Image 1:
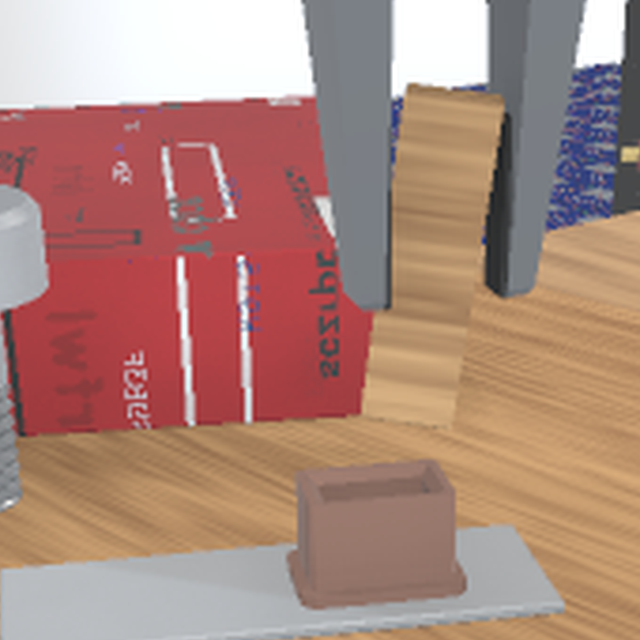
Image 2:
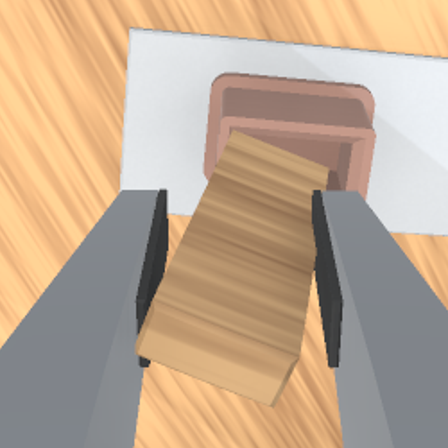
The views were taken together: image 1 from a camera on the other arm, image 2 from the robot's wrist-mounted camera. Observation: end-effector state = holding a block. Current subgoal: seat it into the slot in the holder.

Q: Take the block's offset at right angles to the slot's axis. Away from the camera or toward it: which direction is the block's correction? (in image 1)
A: Away from the camera.
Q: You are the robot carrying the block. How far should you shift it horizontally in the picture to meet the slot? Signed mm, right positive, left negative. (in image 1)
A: -5.1 mm
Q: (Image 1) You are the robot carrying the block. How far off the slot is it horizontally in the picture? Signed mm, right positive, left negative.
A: +5.1 mm
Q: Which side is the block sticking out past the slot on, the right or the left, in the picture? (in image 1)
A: right
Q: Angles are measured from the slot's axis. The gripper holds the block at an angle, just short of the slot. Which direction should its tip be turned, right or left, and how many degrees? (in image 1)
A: Right, 8 degrees
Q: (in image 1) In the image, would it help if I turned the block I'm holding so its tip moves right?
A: Yes
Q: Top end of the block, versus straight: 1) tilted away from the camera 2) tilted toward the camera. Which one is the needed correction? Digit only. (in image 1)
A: 2
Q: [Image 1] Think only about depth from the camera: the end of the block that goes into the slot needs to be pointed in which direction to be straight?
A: Away from the camera
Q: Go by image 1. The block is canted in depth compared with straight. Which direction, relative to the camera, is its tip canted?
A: Toward the camera
